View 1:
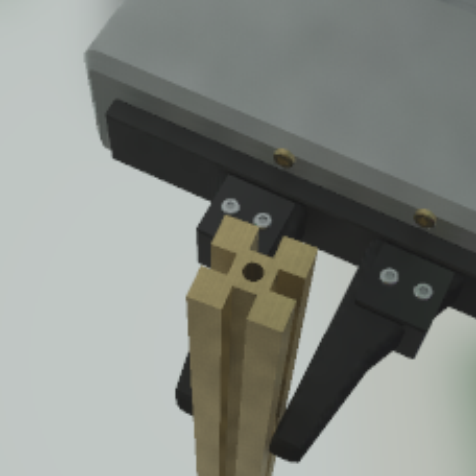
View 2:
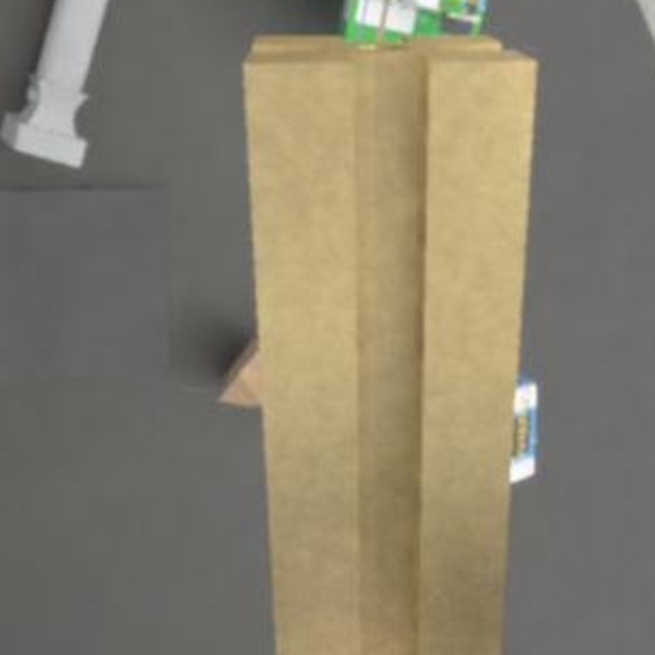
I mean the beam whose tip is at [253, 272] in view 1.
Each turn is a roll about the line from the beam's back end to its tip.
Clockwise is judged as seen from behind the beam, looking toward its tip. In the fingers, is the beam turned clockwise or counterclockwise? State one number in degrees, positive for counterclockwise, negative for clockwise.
-4.4
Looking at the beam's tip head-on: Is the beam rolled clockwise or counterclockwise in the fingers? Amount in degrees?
4.4 degrees counterclockwise
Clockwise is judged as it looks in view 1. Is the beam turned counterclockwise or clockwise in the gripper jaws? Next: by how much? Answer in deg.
4.4 degrees counterclockwise
